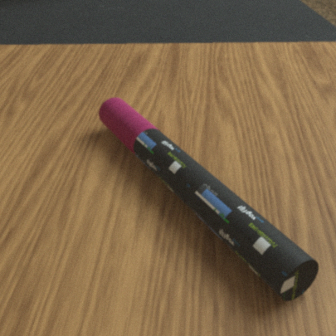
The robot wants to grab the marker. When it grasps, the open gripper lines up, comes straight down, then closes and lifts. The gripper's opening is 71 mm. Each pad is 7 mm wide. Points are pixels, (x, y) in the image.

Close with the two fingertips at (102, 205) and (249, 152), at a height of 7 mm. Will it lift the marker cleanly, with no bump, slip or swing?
Yes
